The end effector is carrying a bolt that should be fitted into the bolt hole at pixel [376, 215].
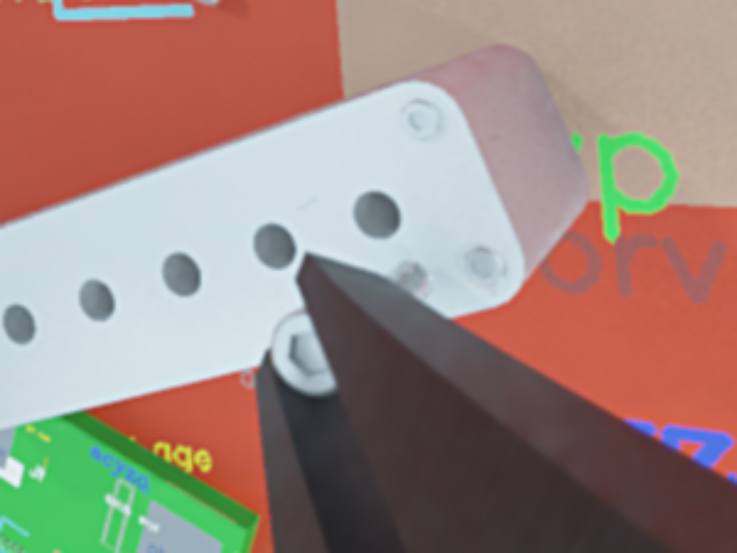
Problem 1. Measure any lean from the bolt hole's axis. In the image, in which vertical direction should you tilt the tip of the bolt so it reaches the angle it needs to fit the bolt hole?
Up
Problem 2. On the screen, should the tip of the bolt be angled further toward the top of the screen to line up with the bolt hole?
Yes
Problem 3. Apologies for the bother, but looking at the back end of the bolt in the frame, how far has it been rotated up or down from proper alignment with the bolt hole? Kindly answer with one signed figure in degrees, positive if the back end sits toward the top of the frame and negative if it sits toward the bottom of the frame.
+5°
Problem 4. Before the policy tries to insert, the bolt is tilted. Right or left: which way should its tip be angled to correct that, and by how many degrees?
Right, 2 degrees
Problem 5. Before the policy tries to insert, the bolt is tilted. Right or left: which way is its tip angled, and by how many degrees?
Left, 2 degrees
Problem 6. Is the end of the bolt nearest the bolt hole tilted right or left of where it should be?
left
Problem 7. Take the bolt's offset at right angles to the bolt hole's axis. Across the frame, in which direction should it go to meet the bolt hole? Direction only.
left
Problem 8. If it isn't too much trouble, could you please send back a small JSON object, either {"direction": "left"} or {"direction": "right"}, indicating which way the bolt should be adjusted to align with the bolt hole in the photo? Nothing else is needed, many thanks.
{"direction": "left"}
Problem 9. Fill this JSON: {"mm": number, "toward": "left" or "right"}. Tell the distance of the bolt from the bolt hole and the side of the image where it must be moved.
{"mm": 6.5, "toward": "left"}
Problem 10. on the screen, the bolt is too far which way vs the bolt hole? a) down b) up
a
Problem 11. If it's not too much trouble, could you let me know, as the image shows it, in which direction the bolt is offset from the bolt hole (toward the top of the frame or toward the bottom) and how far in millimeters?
Toward the bottom of the frame, 7.4 mm
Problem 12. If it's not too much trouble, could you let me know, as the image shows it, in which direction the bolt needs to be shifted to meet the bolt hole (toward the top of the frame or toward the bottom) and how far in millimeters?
Toward the top of the frame, 7.4 mm
